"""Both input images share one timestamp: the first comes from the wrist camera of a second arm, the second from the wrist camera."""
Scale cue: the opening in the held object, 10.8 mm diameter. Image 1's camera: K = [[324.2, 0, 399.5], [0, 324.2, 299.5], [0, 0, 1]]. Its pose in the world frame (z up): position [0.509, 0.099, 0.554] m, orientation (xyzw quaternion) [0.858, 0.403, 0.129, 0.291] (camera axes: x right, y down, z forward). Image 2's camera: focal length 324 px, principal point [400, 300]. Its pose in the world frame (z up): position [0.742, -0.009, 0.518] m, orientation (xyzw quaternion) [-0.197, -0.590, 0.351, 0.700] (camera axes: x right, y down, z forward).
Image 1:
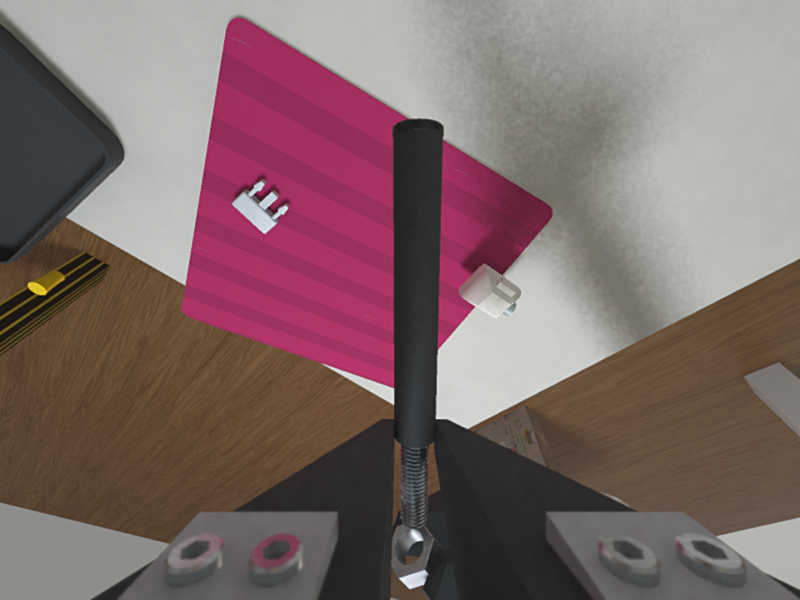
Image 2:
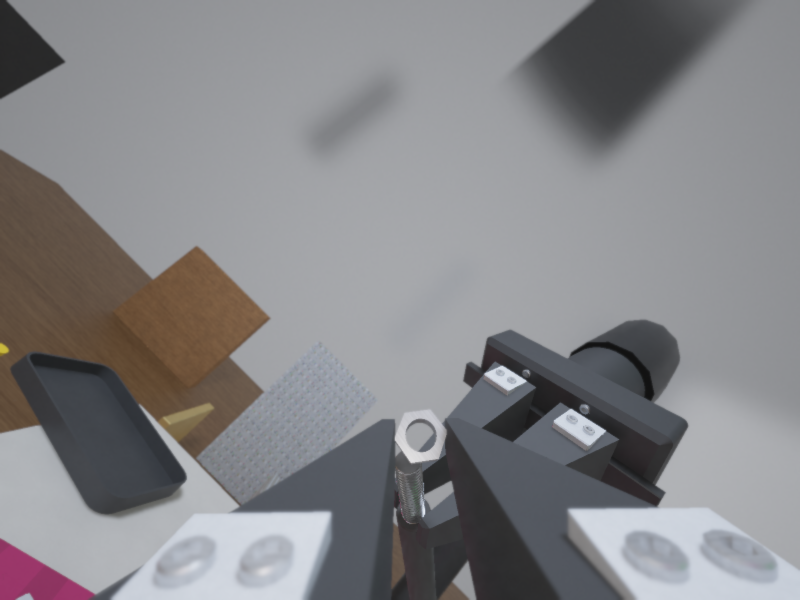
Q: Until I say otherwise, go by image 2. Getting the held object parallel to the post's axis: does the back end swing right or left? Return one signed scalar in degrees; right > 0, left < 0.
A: -2

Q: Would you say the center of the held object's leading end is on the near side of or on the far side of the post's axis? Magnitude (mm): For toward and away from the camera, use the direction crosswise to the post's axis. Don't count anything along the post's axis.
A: 5.6 mm to the far side

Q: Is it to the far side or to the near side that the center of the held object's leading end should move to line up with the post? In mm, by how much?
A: 5.6 mm to the near side

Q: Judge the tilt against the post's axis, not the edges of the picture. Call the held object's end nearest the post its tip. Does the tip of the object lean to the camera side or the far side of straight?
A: It leans to the far side, by 30°.

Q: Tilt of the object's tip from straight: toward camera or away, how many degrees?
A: Away, 30°
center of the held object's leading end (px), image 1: [409, 546]
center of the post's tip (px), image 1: [414, 518]
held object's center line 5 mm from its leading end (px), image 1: [415, 553]
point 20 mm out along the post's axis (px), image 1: [413, 562]
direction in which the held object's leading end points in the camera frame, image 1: [-0.43, -0.80, -0.42]
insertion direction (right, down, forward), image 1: [0.00, -0.98, -0.20]
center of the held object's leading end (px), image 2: [420, 438]
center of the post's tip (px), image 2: [407, 460]
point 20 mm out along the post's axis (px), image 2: [403, 422]
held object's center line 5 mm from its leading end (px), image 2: [420, 436]
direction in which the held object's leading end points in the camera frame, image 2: [0.02, 0.51, 0.86]
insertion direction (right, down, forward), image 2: [0.08, 0.87, 0.50]
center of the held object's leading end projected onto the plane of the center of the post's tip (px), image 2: [420, 445]
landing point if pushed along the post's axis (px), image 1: [409, 536]
